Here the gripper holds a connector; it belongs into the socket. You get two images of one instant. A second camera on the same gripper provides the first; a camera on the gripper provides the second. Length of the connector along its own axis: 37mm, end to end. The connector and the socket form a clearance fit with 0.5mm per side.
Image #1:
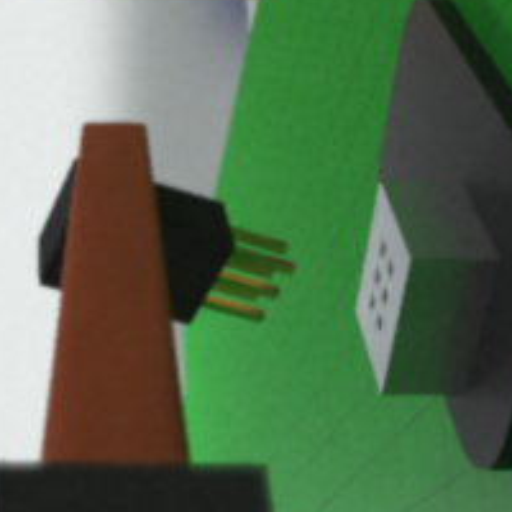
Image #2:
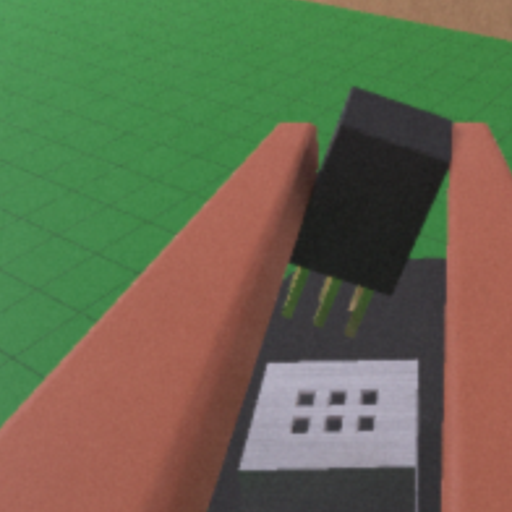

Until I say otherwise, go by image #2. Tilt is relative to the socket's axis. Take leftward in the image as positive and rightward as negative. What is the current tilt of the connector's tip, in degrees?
20°

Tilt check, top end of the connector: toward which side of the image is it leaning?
Right

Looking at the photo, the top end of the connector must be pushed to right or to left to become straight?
left

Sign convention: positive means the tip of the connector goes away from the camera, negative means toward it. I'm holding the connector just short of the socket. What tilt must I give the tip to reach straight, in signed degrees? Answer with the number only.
-9

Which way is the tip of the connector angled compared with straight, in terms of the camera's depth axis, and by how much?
Away from the camera, 9°

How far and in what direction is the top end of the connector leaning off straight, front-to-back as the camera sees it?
9° toward the camera

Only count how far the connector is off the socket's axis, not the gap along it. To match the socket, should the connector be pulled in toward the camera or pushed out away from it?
Pulled in

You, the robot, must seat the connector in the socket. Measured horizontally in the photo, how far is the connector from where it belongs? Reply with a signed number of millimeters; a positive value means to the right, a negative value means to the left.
-1.5 mm

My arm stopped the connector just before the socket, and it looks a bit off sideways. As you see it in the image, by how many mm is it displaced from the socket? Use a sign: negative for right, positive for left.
+1.5 mm

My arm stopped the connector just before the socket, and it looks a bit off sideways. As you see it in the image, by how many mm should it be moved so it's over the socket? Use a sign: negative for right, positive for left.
-1.5 mm
